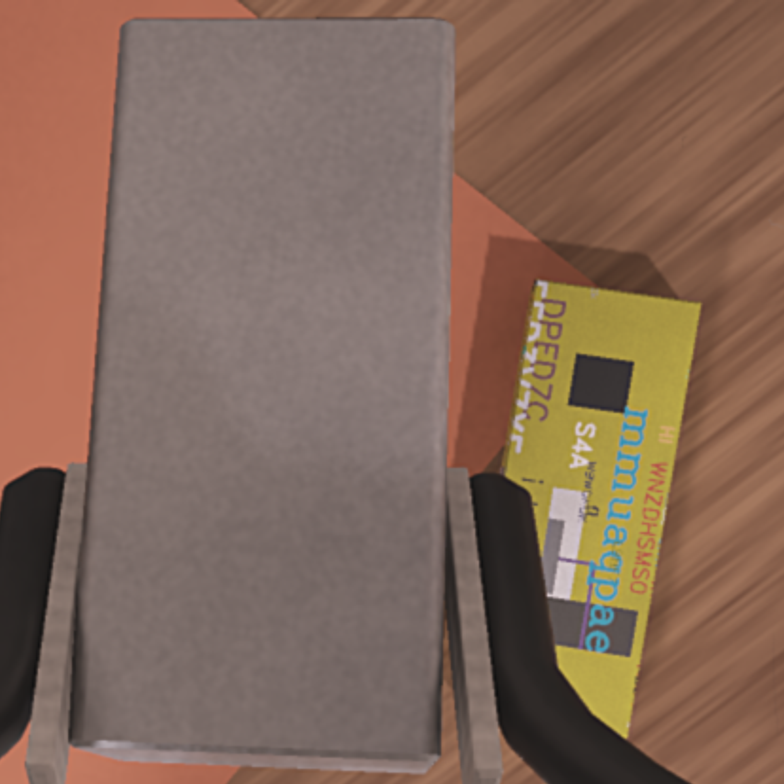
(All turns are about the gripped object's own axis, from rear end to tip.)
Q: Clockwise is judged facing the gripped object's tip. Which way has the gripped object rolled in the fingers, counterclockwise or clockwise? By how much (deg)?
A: clockwise, 5°
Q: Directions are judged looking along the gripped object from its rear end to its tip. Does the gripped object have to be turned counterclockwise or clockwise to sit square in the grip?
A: clockwise
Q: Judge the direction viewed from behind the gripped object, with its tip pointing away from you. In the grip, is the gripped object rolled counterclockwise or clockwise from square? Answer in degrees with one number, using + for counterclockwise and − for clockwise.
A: +5
